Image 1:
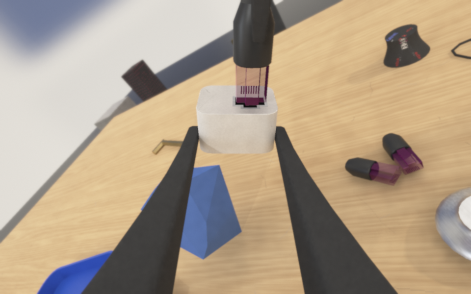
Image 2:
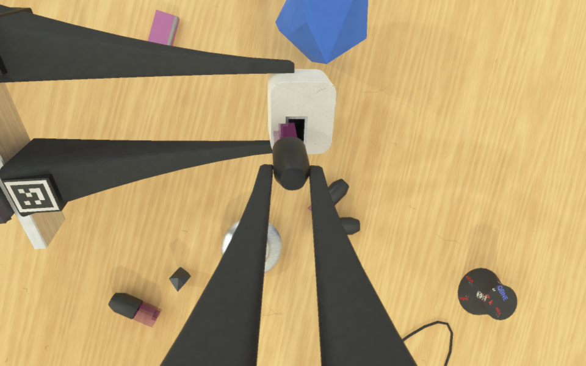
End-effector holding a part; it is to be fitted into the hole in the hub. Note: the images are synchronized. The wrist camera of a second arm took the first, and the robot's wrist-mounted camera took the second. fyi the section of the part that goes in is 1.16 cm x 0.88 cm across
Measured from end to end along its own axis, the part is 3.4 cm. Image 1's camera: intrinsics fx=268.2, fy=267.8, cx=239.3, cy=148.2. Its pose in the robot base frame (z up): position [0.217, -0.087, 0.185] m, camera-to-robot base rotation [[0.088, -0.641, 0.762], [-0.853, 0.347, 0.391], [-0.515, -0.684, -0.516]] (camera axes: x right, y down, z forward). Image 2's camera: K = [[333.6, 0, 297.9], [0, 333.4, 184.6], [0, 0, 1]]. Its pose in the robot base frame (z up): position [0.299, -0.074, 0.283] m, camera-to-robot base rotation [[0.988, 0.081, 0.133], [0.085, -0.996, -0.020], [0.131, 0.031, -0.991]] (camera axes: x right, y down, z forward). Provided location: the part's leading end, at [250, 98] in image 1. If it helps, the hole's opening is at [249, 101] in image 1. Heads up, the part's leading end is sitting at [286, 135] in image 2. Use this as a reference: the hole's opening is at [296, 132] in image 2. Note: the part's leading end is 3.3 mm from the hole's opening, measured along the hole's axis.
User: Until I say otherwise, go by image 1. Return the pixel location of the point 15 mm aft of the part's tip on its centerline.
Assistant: [252, 61]
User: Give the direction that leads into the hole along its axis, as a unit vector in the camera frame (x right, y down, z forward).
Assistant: [-0.01, 0.80, 0.59]
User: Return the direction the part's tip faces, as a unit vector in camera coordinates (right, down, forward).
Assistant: [-0.01, 0.78, 0.62]
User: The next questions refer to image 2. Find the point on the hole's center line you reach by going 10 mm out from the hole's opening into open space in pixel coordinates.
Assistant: [299, 142]
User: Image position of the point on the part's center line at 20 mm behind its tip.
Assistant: [290, 158]
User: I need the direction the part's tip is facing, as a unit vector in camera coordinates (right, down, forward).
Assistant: [-0.09, -0.55, 0.83]
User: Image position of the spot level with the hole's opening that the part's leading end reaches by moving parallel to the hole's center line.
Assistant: [285, 132]
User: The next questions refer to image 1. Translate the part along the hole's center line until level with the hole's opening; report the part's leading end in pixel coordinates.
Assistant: [250, 106]
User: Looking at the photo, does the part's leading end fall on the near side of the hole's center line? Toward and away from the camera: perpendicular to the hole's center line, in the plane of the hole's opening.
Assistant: Yes
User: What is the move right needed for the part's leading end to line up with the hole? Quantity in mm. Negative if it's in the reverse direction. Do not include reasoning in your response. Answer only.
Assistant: -0.3
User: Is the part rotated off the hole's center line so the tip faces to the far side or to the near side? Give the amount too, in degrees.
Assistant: 2° to the far side
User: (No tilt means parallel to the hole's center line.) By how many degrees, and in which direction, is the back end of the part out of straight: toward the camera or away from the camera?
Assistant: 2°, toward the camera
